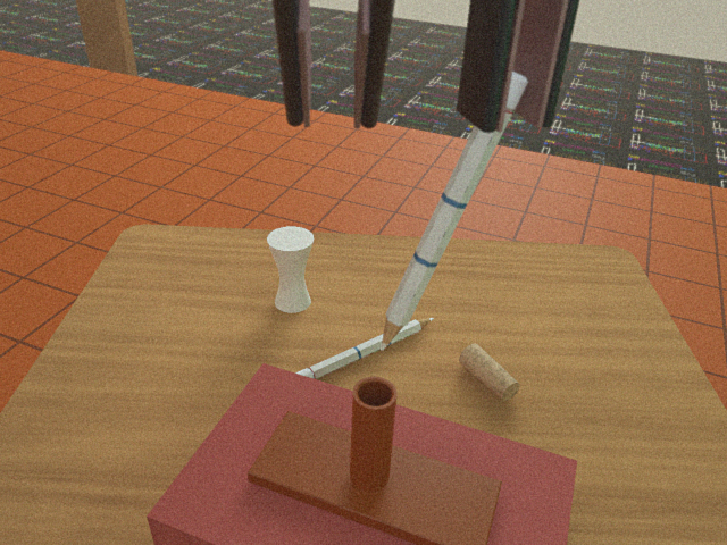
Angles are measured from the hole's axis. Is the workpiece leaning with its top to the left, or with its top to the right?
Top to the right
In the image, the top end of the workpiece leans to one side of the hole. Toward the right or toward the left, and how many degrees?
Toward the right, 19°
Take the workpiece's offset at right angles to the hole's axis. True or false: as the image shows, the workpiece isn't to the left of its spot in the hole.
True
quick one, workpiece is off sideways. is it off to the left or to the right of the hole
to the right
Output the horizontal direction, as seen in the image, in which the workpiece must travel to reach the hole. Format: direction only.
left
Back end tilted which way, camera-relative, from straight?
Away from the camera.
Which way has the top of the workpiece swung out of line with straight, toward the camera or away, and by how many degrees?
Away from the camera, 11°
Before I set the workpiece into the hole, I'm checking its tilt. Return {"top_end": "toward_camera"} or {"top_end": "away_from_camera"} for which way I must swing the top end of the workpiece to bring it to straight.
{"top_end": "toward_camera"}
